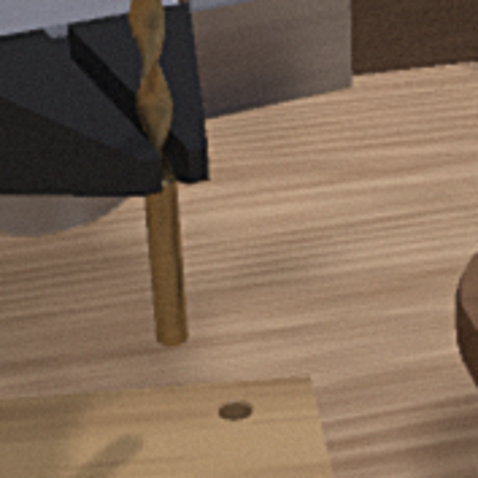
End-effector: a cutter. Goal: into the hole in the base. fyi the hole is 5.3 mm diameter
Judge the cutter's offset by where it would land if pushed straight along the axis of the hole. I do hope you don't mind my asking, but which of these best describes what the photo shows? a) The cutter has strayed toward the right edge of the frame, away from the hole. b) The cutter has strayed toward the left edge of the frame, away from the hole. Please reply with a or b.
b
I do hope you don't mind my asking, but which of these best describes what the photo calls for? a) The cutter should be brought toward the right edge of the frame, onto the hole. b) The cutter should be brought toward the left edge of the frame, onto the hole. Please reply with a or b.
a
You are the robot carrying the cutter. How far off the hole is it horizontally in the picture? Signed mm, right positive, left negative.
-8.9 mm
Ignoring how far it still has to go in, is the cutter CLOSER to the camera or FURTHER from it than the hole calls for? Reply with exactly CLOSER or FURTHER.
FURTHER
